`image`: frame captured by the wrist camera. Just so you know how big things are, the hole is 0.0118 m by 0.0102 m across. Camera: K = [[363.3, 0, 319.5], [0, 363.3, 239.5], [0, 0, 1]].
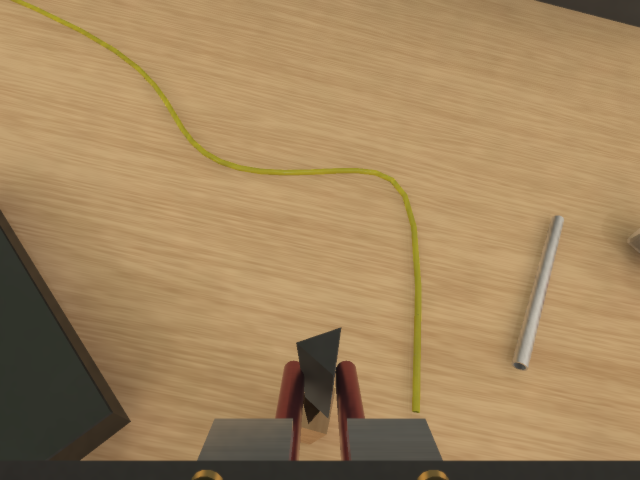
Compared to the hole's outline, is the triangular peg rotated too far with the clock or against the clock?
against
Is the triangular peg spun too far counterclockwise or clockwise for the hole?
Counterclockwise
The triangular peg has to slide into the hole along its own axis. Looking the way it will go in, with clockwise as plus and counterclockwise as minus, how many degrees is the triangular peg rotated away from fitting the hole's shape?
-32.3°
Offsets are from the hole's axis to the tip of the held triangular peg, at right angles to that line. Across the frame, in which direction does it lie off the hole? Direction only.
right
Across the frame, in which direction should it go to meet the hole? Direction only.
left
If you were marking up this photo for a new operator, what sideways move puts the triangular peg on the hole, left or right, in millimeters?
Left, 1.8 mm
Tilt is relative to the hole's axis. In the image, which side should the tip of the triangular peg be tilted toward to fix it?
Left
